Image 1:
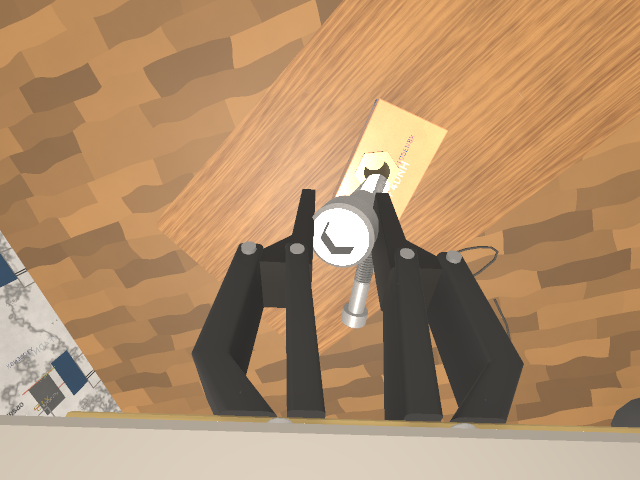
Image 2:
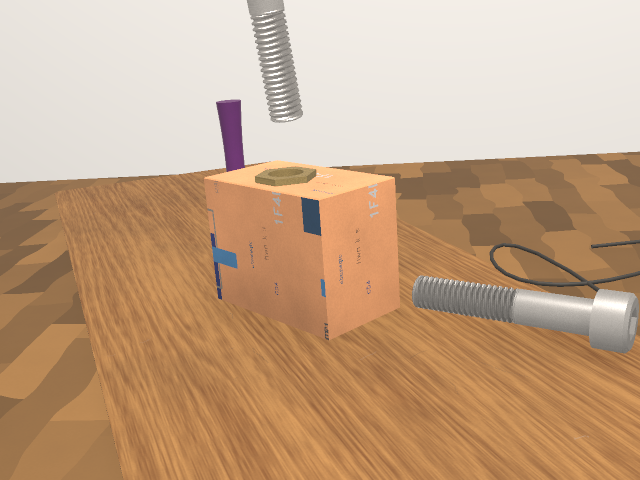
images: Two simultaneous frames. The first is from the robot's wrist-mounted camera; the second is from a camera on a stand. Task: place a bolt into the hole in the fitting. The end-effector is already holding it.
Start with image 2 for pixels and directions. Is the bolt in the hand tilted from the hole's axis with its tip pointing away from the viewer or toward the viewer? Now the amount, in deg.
9° away

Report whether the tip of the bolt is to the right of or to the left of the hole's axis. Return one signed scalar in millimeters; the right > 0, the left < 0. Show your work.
Tip at (286, 117), hole at (285, 172)
Gap along the axis ≈ 26.5 mm
Pushed straight in, it lands at (291, 173)
Its miss has a component of 5.8 px to the right
Scale that way ≈ 2.1 px/mm
Offset = 5.8 / 2.1 = 2.8 mm
=> +2.8

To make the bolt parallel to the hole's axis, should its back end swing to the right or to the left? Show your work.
Tip at (286, 117)
50 mm back along its center line: (266, 6)
If it were straight, that would be at (277, 4)
The difference has a component of 11.4 px to the left
At about 2.28 px/mm, that's 11.4 / 2.28 = 5.0 mm
Its back end leans asin(5.0 / 50) = 6° that way, so its tip points to the right
=> Right

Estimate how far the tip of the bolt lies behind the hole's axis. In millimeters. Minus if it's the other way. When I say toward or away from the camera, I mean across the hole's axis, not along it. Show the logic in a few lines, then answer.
Tip at (286, 117), hole at (285, 172)
Gap along the axis ≈ 26.5 mm
Pushed straight in, it lands at (291, 173)
Its miss has a component of 1.2 px toward the viewer
Scale that way ≈ 0.43 px/mm
Offset = 1.2 / 0.43 = 2.8 mm
=> -2.8
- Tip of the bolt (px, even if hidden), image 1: (376, 186)
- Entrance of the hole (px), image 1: (376, 172)
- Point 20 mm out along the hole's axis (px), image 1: (378, 178)
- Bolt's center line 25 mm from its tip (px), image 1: (369, 195)
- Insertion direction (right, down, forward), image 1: [0.10, -0.37, 0.93]
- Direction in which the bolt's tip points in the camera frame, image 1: [0.28, -0.33, 0.90]
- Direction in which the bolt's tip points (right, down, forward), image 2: [0.15, 0.88, 0.45]
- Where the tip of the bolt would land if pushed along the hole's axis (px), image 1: (374, 177)
